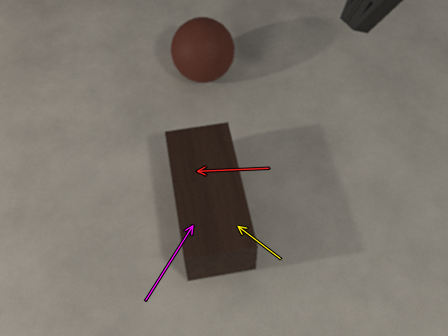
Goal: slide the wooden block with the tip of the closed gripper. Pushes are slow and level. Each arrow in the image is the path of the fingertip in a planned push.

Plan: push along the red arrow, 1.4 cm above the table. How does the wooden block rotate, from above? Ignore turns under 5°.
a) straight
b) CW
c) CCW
c
